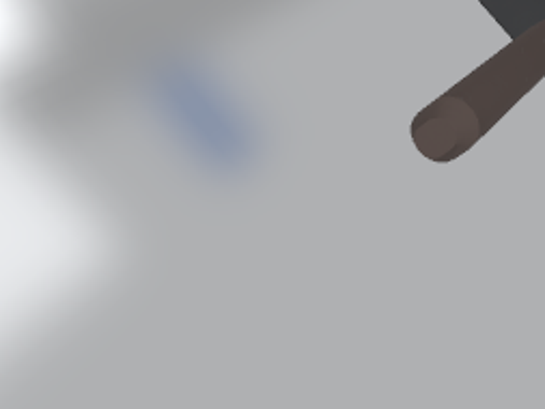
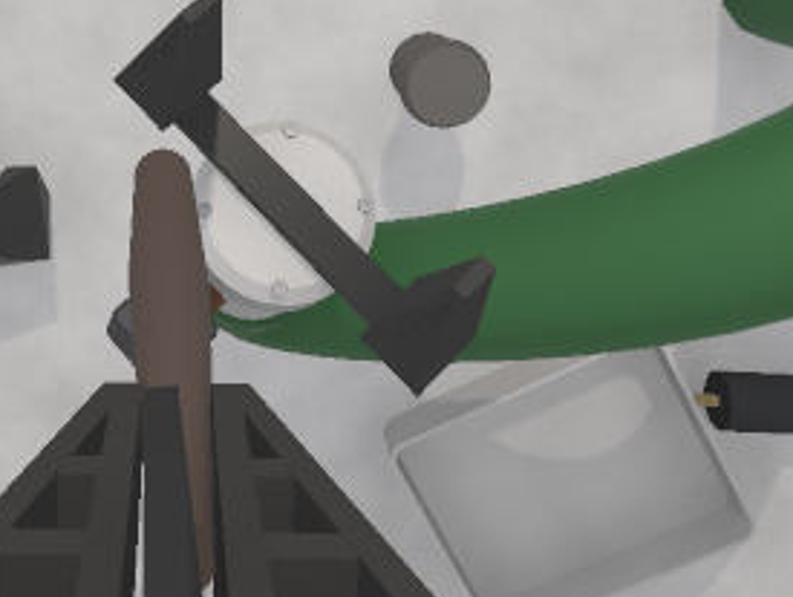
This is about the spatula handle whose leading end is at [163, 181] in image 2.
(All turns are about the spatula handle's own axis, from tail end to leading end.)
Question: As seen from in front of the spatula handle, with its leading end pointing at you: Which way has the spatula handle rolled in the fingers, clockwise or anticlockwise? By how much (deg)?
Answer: clockwise, 6.9 degrees

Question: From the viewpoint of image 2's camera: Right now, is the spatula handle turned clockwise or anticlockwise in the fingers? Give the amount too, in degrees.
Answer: anticlockwise, 6.9 degrees
